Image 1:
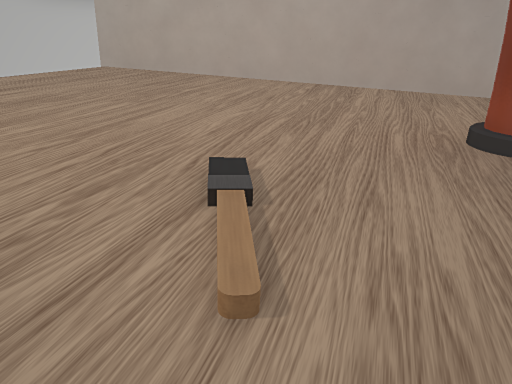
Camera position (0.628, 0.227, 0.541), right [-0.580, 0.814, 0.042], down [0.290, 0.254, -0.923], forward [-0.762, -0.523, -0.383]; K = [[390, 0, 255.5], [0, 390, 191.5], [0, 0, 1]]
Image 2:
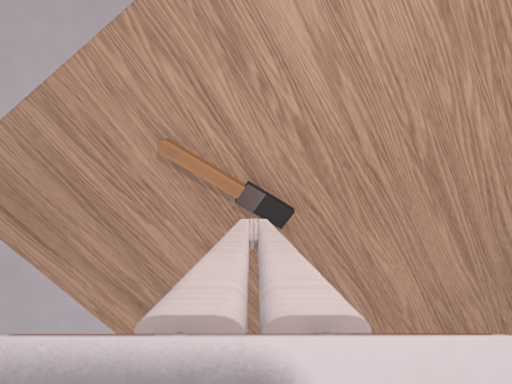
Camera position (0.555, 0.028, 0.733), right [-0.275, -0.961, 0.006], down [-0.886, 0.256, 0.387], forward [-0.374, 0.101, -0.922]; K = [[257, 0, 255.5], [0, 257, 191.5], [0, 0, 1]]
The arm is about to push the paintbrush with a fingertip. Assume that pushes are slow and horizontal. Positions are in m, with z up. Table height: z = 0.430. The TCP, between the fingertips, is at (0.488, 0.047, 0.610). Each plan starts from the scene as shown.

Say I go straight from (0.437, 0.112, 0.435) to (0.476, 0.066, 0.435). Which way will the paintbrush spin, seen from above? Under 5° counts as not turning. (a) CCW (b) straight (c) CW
c

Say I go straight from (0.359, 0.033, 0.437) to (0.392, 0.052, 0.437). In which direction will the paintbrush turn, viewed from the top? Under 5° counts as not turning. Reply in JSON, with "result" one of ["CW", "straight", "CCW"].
{"result": "straight"}

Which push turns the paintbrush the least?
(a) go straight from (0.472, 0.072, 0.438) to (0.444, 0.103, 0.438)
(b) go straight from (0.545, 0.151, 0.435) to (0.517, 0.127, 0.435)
(b)

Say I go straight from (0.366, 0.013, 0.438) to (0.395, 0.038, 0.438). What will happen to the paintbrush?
It slides along with almost no turn.

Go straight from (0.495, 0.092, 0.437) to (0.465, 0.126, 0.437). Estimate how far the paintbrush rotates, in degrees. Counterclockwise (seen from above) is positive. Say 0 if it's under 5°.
21

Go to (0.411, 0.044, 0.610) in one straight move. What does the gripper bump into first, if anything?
Nothing

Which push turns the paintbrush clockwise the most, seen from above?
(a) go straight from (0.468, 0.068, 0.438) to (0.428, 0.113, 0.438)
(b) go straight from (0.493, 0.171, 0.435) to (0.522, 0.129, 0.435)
(b)

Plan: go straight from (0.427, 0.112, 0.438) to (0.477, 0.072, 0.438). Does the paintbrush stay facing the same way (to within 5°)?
No

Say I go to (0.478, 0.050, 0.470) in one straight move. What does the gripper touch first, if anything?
Nothing

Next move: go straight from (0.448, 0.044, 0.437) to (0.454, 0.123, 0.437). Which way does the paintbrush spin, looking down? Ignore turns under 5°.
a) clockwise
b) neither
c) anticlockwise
c

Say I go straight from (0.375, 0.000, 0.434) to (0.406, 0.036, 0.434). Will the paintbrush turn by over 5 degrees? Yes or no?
No

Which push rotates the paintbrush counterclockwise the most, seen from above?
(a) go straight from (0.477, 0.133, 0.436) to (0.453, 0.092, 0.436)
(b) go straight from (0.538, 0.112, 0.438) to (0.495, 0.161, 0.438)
(b)
